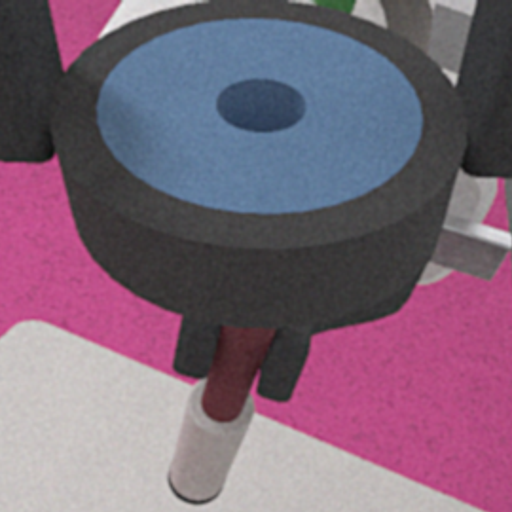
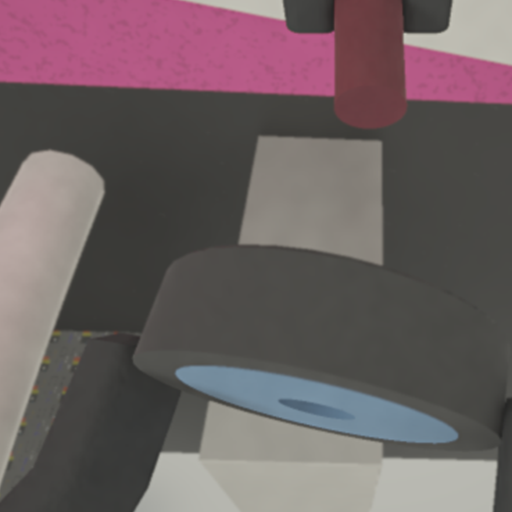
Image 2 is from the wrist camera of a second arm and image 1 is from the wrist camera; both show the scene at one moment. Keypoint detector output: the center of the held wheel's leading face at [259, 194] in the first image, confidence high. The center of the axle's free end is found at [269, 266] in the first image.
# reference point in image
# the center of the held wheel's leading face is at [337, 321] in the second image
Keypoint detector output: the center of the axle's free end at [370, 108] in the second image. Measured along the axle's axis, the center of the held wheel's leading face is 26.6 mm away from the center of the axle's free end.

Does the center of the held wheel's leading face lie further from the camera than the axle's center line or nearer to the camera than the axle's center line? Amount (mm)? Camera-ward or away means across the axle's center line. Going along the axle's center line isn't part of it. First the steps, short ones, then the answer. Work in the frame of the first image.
The first image: leading end at [259, 194], axle at [269, 266]
The second image: leading end at [337, 321], axle at [370, 108]
Let g be the gap along the axis, d the offset away from the first image's camera, and s the offset to the right in the first image
s ≈ -4.5 mm
In the first image it looks 7.9 mm out along the axis: 0.65 g + 0.76 d + 0.02 s = 7.9
In the second image it looks 28.6 mm out along the axis: 0.82 g - 0.57 d + 0.03 s = 28.6
Solving: g = 26.6 mm, d = -12.2 mm
So: nearer, 12.2 mm
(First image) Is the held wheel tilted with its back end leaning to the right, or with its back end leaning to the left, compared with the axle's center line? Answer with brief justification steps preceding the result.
Leading end at [259, 194]
10 mm back along its center line: [260, 122]
If it were straight, that would be at [277, 131]
The difference has a component of 19.1 px to the left
At about 8.76 px/mm, that's 19.1 / 8.76 = 2.2 mm
Its back end leans asin(2.2 / 10) = 13° that way, so its leading end points to the right
So: left
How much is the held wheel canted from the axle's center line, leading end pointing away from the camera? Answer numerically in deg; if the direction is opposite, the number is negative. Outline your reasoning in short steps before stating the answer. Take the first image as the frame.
Leading end at [259, 194]
10 mm back along its center line: [260, 122]
If it were straight, that would be at [277, 131]
The difference has a component of 5.1 px further from the camera
At about 6.06 px/mm, that's 5.1 / 6.06 = 0.8 mm
Its back end leans asin(0.8 / 10) = 5° that way, so its leading end points nearer to the camera
So: -5
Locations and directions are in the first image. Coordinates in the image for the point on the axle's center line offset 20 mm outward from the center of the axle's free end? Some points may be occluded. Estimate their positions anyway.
[300, 178]
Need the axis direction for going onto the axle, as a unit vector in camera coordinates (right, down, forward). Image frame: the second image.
[-0.02, -0.94, 0.34]
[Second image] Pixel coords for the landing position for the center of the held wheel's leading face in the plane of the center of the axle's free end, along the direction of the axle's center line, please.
[337, 154]
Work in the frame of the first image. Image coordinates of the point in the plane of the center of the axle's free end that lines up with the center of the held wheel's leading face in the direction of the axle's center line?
[225, 313]
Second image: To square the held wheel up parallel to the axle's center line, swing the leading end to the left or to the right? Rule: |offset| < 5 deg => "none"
left
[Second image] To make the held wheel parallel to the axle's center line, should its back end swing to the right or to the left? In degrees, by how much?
right, 12 deg
